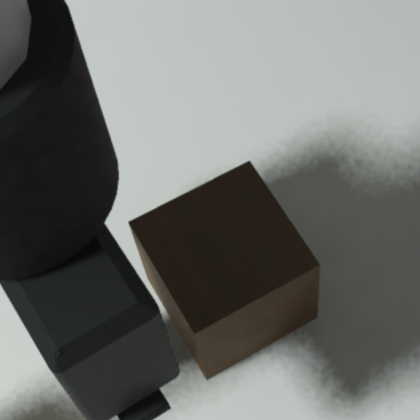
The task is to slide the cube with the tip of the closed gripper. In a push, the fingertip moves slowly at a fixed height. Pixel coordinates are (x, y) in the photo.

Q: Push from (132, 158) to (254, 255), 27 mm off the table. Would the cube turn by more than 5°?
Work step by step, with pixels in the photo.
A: In the photo, it goes mostly right.
The center of mass is at (227, 272).
The push's line passes above the center of mass.
Pushing right, above the center of mass, turns it clockwise.
Answer: Yes
